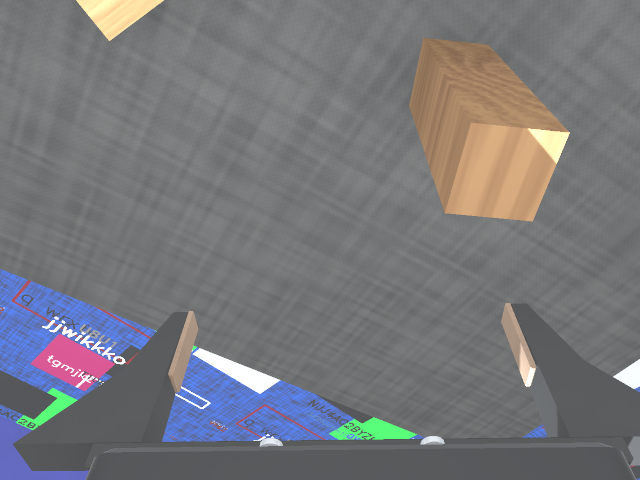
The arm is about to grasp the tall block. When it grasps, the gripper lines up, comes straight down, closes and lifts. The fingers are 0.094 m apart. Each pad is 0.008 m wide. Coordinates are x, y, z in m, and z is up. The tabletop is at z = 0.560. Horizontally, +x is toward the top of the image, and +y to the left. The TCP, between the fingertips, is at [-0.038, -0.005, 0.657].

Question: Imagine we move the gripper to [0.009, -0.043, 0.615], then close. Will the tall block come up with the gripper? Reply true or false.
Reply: true

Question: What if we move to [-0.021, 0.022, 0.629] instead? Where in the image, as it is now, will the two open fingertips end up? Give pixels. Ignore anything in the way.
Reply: [127, 223] and [408, 214]

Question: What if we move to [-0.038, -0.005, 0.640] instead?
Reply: [207, 284] and [489, 276]

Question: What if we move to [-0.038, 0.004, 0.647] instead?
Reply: [174, 298] and [465, 290]

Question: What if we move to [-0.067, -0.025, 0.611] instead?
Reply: [276, 291] and [504, 285]

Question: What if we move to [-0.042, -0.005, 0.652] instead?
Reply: [201, 315] and [495, 308]

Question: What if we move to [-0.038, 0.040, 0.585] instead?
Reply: [128, 198] and [347, 189]

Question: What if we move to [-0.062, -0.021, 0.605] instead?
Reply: [267, 272] and [493, 265]
